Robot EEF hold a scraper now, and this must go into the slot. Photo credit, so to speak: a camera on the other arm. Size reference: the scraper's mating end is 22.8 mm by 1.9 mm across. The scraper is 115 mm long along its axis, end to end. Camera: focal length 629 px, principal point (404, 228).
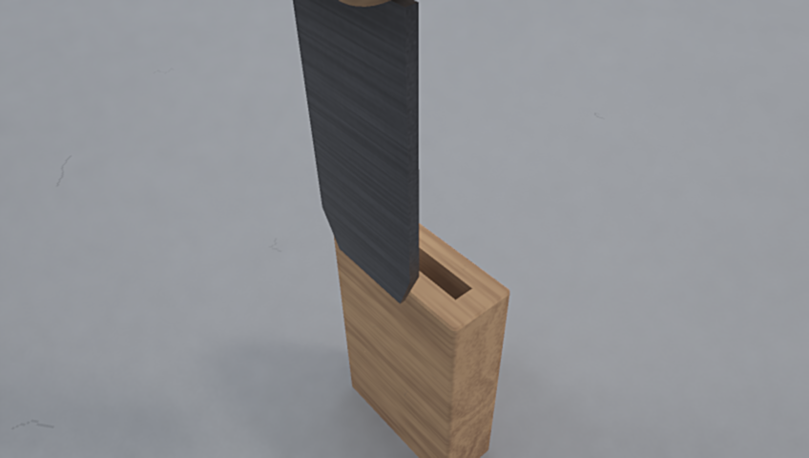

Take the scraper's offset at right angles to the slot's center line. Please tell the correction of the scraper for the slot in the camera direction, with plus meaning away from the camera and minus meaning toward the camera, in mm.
+8.3 mm
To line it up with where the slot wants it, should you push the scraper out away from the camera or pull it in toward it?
Push out
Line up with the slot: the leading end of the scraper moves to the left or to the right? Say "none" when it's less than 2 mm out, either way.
Right
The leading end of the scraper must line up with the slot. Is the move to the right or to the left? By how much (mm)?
8.1 mm right
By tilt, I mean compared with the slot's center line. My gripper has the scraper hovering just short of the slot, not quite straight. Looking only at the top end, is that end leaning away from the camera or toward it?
Toward the camera.
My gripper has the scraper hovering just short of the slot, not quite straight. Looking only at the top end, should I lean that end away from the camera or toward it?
Away from the camera.
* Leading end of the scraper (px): (370, 273)
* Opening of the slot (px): (416, 256)
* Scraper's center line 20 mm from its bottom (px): (363, 181)
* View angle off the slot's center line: 46.3°
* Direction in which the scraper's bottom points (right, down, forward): [0.02, 0.73, 0.69]
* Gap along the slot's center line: 4.3 mm
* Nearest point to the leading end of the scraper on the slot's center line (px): (416, 239)
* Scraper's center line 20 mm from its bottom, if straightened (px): (363, 178)
